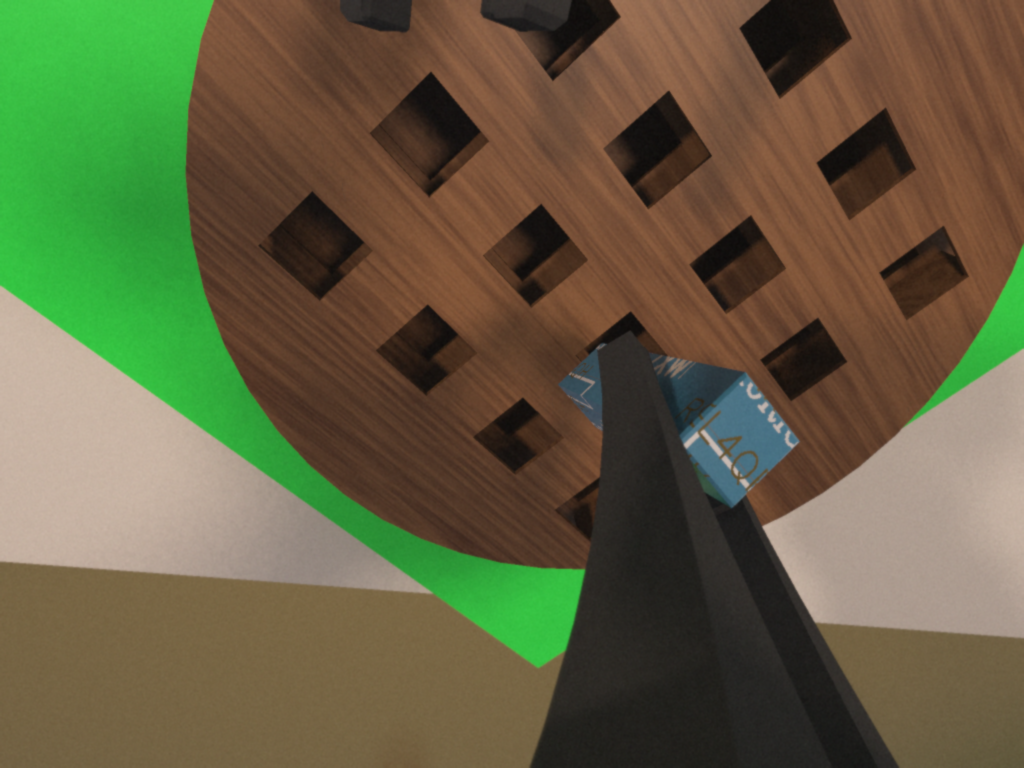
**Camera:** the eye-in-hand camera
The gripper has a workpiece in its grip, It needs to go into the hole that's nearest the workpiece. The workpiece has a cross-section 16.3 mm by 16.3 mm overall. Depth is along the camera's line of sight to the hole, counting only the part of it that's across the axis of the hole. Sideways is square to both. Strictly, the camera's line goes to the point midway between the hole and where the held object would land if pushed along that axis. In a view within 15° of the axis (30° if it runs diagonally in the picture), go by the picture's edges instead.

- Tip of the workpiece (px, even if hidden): (598, 385)
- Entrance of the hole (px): (622, 356)
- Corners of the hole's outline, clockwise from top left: (575, 355), (630, 310), (669, 357), (615, 398)
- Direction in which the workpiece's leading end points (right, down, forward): [-0.20, -0.13, 0.97]
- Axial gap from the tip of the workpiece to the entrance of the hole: 13.7 mm
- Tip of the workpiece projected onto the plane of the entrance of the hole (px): (587, 363)

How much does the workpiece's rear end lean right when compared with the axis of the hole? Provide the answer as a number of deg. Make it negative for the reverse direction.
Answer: +15

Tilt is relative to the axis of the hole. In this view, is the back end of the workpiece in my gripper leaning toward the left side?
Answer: No

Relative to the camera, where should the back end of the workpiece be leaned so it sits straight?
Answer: Away from the camera

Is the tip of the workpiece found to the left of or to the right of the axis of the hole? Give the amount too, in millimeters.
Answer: 9.9 mm left

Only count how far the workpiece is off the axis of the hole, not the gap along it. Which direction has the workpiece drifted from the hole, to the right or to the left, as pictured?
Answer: It has drifted to the left.

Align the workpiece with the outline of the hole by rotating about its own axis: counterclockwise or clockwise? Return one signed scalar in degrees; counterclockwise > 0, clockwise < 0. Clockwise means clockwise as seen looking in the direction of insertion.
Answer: +2

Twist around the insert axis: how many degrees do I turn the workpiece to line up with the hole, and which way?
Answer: 2°, counterclockwise
